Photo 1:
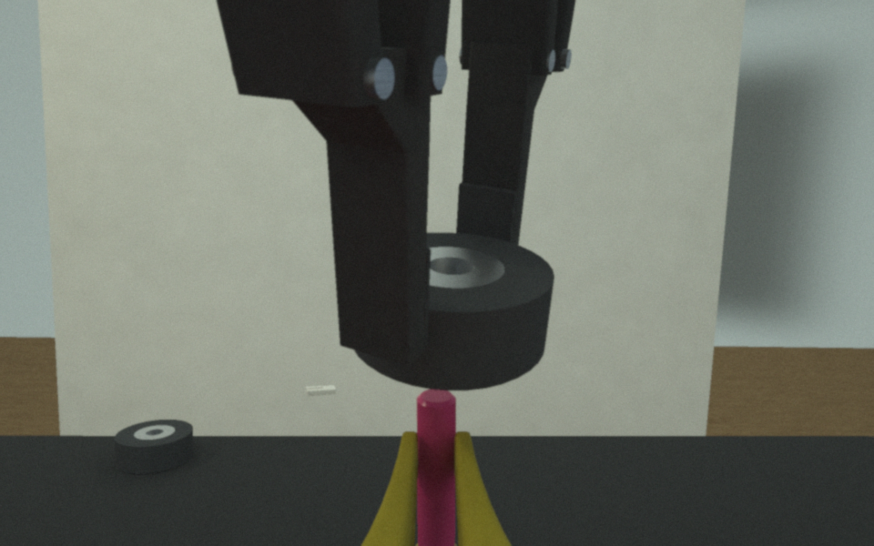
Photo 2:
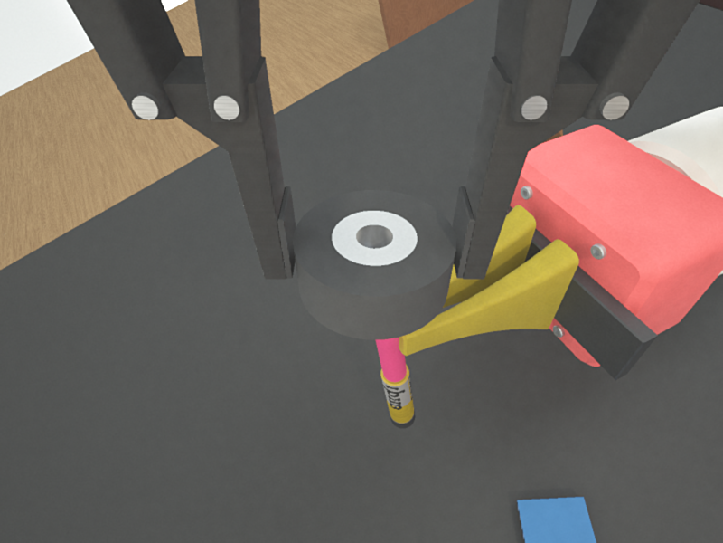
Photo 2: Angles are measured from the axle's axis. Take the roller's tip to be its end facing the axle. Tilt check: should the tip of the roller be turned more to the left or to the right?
right

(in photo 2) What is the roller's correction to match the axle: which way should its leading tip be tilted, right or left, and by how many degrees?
Right, 9 degrees

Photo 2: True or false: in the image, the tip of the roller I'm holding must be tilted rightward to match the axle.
True

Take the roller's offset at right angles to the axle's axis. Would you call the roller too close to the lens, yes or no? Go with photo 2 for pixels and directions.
No

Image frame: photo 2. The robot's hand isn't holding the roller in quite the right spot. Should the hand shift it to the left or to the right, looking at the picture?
It should shift it to the right.

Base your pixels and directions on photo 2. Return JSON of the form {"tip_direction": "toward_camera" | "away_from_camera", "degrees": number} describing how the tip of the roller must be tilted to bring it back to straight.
{"tip_direction": "away_from_camera", "degrees": 5}

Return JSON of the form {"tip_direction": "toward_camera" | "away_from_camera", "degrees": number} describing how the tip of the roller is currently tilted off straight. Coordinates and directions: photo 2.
{"tip_direction": "toward_camera", "degrees": 5}
